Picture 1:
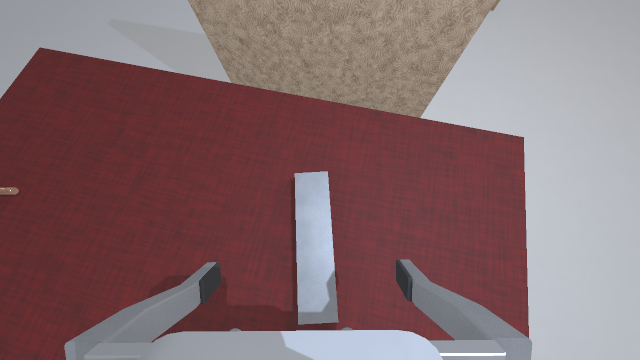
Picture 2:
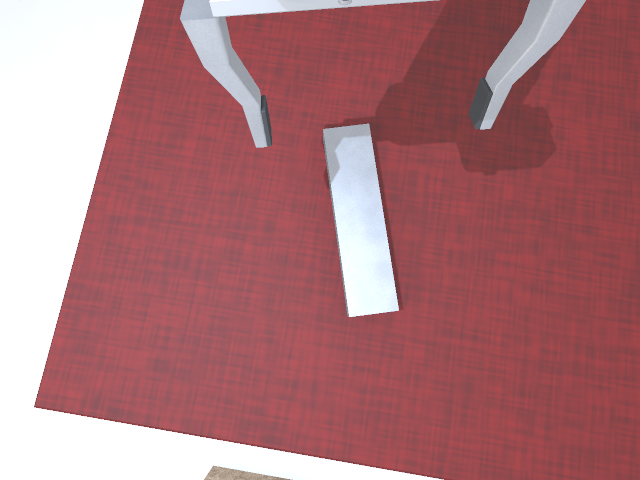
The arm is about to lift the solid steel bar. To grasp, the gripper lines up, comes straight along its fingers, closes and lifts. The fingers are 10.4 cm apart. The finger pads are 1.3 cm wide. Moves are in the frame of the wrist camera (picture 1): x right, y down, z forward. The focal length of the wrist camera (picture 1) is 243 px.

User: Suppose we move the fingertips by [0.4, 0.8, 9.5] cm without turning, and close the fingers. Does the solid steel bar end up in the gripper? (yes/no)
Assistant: yes

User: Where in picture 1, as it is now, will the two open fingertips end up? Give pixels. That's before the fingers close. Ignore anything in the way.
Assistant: [264, 244] and [369, 242]
